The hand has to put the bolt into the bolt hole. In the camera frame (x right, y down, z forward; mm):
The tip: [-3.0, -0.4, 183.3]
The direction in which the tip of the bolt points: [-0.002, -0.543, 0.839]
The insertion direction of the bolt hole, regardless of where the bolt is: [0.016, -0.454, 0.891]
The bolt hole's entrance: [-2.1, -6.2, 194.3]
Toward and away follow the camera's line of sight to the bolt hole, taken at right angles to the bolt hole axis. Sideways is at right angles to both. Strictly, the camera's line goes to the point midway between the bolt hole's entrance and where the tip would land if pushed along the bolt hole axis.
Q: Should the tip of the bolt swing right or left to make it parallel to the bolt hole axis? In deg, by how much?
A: 1 degree right
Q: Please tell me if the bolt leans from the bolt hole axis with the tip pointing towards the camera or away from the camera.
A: Towards
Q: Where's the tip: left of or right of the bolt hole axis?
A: Left
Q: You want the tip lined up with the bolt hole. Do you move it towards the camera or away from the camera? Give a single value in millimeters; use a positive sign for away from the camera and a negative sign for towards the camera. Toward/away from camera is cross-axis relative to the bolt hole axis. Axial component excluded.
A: -0.1
